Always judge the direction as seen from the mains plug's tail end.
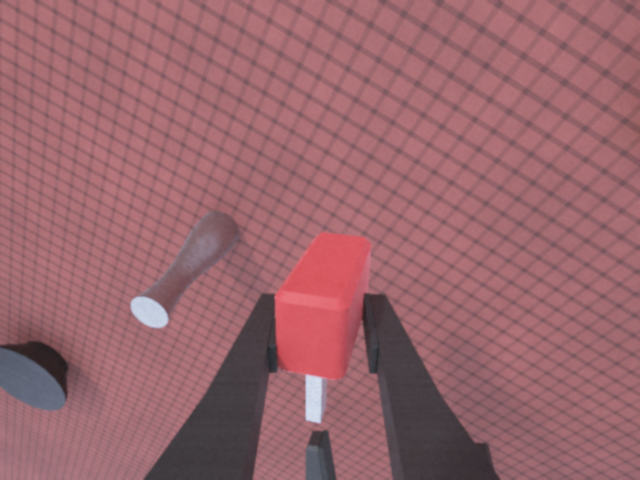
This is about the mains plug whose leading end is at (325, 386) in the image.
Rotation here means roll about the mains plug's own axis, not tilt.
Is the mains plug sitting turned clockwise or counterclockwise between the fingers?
clockwise
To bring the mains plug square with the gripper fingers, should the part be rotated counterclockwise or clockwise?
counterclockwise
